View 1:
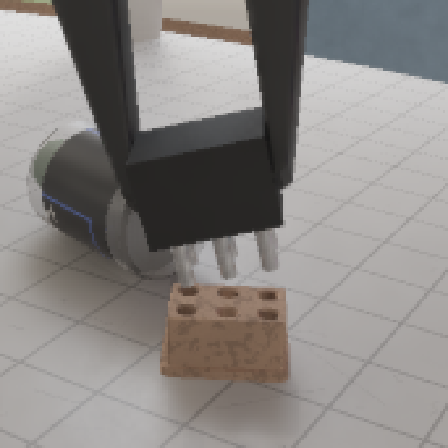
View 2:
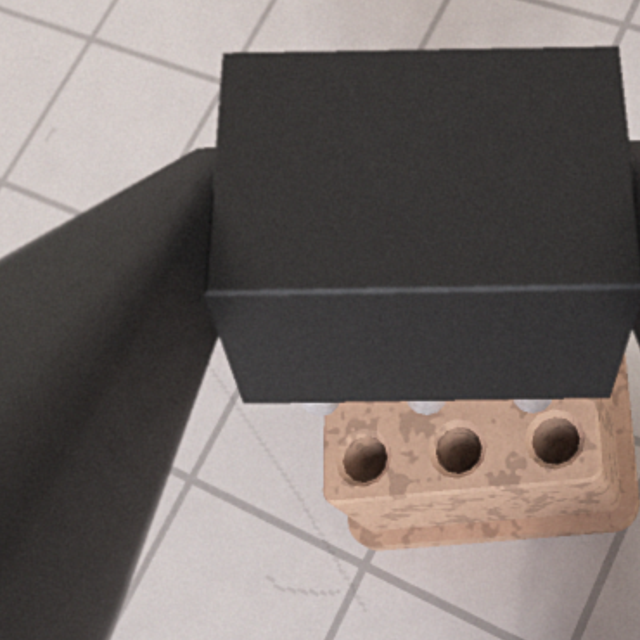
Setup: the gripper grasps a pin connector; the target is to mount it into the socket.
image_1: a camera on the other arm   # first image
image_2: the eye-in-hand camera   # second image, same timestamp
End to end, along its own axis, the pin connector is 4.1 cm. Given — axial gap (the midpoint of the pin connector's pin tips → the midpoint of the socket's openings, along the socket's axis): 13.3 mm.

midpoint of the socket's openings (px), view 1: [228, 301]
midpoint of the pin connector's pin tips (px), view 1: [230, 265]
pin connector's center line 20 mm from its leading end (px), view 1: [214, 203]
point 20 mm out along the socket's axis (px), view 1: [231, 240]
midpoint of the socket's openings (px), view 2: [455, 401]
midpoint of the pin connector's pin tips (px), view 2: [425, 345]
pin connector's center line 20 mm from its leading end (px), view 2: [424, 269]
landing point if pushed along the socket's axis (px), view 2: [454, 381]
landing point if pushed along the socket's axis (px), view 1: [228, 306]
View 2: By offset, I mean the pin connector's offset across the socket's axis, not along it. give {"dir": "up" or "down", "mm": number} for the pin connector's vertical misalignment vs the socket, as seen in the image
{"dir": "up", "mm": 2.6}
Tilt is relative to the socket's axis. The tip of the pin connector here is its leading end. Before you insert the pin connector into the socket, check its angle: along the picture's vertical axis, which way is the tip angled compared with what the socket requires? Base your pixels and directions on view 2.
Down
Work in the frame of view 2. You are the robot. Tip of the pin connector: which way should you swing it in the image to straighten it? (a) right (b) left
a
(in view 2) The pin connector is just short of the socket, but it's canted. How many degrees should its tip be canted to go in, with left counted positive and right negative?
-15°
